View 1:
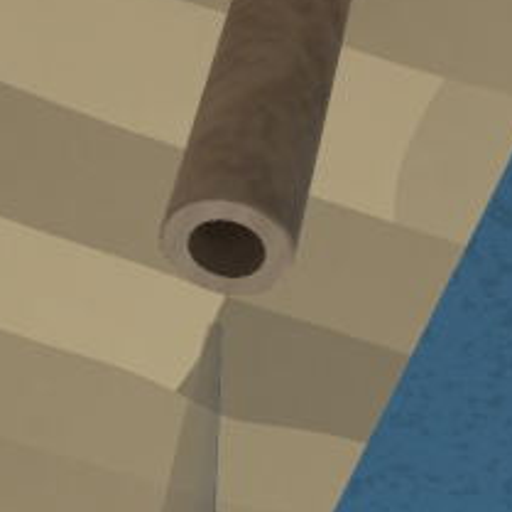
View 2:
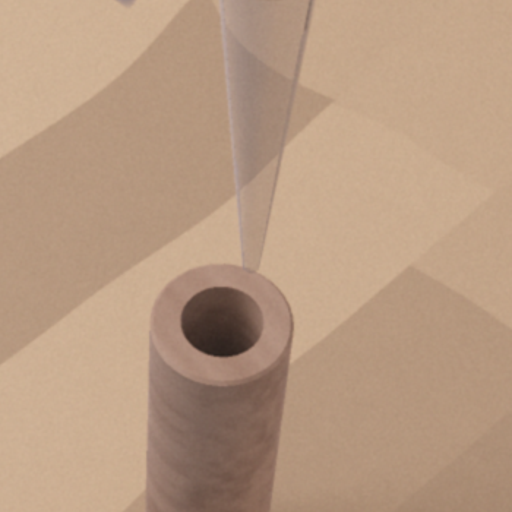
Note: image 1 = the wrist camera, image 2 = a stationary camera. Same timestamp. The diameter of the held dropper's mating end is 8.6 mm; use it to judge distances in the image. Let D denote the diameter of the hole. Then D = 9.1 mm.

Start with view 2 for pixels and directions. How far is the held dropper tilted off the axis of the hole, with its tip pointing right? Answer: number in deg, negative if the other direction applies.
1.0
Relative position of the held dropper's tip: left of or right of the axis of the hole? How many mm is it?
2 mm right
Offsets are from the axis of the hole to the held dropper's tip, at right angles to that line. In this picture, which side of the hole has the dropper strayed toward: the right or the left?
It has strayed toward the right.
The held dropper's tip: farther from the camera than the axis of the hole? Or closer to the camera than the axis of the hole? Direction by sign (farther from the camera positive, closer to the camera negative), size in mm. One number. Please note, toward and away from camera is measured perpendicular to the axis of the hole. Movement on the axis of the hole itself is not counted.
-3
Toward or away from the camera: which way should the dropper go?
Away from the camera
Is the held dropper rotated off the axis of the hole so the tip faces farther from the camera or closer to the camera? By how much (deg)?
5.0° farther
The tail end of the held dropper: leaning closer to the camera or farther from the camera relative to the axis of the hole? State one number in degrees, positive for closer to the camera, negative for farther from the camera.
5.0
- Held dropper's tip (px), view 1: [214, 328]
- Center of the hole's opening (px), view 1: [226, 249]
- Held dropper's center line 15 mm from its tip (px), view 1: [199, 436]
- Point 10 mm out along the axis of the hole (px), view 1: [210, 311]
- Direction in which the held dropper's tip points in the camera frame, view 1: [0.01, -0.71, 0.70]
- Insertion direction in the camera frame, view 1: [0.10, -0.72, 0.69]
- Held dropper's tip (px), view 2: [251, 266]
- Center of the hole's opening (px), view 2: [222, 321]
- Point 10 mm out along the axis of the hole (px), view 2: [226, 269]
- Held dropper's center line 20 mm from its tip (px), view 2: [257, 160]
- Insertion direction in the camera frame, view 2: [-0.06, 0.60, 0.80]
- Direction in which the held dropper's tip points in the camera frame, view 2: [-0.03, 0.53, 0.85]
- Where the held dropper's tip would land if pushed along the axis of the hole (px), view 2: [243, 347]
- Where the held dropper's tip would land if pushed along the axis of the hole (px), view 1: [240, 227]
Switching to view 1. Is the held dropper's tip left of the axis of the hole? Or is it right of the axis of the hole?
Right
